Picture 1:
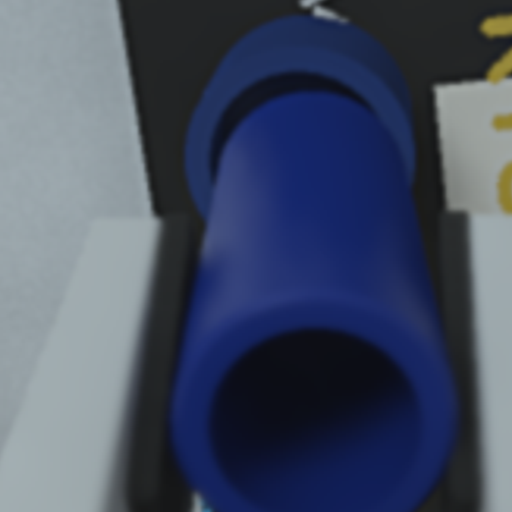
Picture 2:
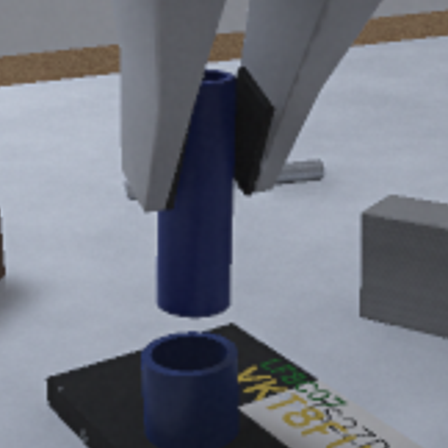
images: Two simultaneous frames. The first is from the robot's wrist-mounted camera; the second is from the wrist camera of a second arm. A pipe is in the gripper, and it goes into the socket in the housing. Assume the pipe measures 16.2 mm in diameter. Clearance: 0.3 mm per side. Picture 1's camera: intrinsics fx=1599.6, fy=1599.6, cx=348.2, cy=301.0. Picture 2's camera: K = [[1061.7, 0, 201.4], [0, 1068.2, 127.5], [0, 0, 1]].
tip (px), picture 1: (312, 184)
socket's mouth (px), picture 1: (299, 160)
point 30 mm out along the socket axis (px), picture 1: (277, 258)
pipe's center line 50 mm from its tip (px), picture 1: (315, 425)
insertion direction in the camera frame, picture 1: [0.03, -0.33, 0.94]
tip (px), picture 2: (193, 302)
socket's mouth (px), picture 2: (189, 352)
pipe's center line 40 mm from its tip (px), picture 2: (196, 123)
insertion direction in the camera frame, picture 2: [0.03, 0.97, 0.25]
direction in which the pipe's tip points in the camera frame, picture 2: [-0.02, 0.97, 0.25]
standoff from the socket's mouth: 11 mm
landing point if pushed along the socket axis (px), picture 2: (195, 349)
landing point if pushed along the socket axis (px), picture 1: (318, 153)

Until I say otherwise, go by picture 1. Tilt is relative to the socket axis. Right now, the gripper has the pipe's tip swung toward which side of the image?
Left

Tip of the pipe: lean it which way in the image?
Right

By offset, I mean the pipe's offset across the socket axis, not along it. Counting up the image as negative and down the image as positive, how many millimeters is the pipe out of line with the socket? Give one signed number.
-1 mm

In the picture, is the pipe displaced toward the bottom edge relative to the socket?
No

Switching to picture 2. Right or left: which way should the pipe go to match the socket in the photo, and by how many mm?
Left, 1 mm

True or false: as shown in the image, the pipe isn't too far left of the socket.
True
